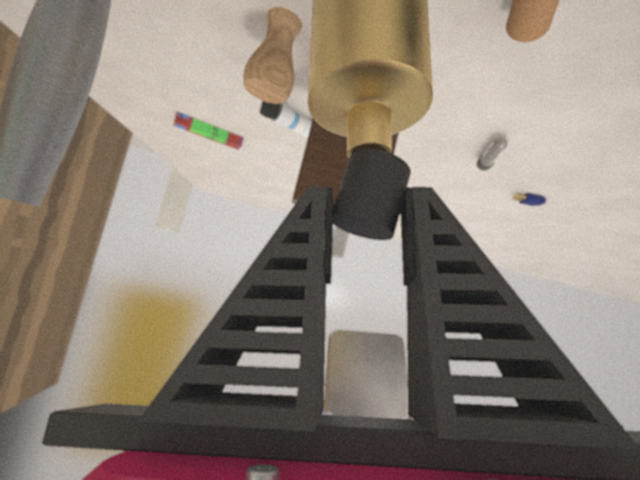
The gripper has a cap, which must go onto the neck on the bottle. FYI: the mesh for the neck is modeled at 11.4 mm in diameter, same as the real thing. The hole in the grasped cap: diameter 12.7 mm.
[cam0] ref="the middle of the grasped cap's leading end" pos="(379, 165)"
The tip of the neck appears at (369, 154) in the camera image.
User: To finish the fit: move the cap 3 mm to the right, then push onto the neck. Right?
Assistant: Not yet. That move goes the wrong way. Swing the cap's rear end 15° to the right, pivoting on its leading end. Move the cap 3 mm to the left. Then push it straight on.

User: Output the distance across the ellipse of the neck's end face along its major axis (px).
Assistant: 45 px

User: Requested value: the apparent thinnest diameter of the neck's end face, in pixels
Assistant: 22 px

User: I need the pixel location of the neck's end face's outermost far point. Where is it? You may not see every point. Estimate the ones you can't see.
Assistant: (369, 164)

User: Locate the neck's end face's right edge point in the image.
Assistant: (391, 153)

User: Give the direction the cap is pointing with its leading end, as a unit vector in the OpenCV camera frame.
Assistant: [0.30, -0.93, 0.22]

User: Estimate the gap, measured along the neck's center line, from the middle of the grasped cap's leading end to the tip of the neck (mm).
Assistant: 3 mm

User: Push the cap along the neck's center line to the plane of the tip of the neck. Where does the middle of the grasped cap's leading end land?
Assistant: (379, 154)

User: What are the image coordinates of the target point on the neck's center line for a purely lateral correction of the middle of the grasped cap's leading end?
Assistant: (369, 165)
